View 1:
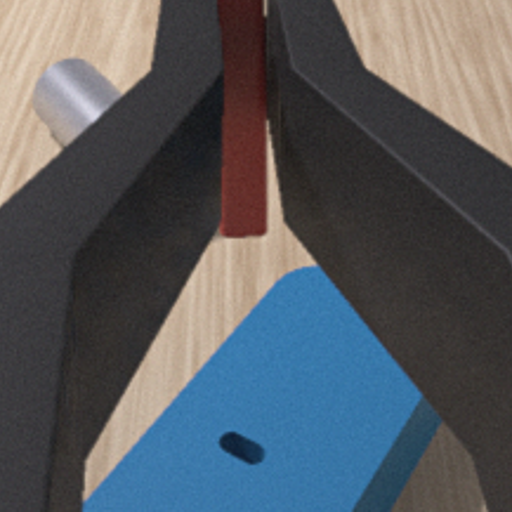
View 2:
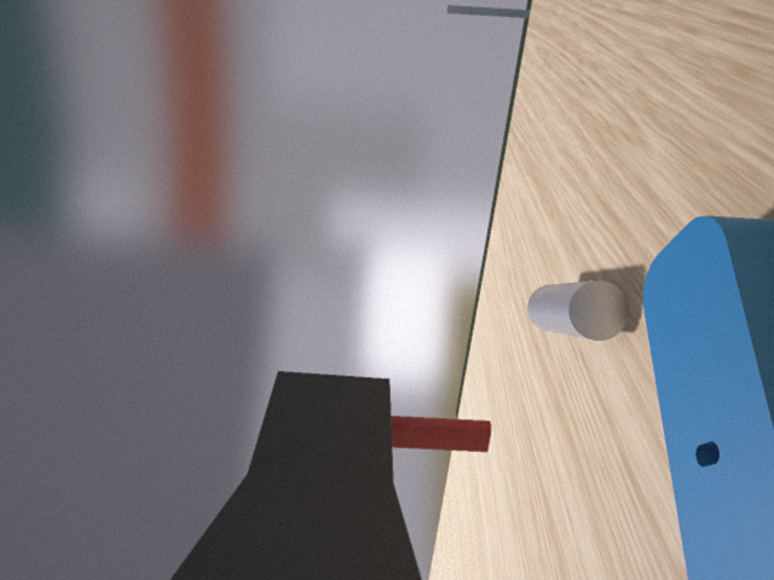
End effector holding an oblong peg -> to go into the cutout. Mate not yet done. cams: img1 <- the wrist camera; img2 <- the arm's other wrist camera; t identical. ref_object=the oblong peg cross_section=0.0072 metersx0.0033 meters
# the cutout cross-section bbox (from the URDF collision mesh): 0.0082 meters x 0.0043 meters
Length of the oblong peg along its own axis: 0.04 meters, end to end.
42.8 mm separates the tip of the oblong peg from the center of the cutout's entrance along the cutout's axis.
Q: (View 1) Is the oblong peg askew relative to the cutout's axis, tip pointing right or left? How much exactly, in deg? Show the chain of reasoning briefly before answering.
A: Tip at [243, 231]
30 mm back along its center line: [239, 51]
If it were straight, that would be at [242, 51]
The difference has a component of 2.3 px left
At about 7.43 px/mm, that's 2.3 / 7.43 = 0.3 mm
Its tail end leans asin(0.3 / 30) = 1° that way, so its tip points right
=> Right, 1 degree

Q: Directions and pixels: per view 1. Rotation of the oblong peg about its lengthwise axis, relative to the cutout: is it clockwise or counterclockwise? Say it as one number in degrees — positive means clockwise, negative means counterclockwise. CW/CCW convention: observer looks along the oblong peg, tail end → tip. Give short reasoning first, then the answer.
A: Across its tip, its midline runs from [219, 232] to [267, 230]
Matched to the cutout, that would run from [223, 223] to [264, 239]
So it's rolled about 36° counterclockwise
=> -36

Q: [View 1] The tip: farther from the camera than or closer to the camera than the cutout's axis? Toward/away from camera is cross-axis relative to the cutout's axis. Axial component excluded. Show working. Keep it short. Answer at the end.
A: View 1: tip at [243, 231], cutout at [242, 447]
View 2: tip at [488, 436], cutout at [707, 454]
Let g be the gap along the axis, d the offset away from view 1's camera, and s the offset to the right in view 1
s ≈ 0.6 mm
In view 1 it looks 28.8 mm out along the axis: 0.66 g + 0.75 d = 28.8
In view 2 it looks -0.9 mm across the axis (down is positive): -0.73 d - 0.68 s = -0.9
Solving: g = 42.9 mm, d = 0.7 mm
=> Farther
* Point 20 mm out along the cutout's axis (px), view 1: [241, 353]
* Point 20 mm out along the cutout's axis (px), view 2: [605, 448]
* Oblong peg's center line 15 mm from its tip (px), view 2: [412, 432]
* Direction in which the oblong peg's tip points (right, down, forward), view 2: [1.00, 0.05, 0.00]
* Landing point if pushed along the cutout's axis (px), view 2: [706, 449]
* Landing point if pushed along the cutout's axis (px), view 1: [245, 444]
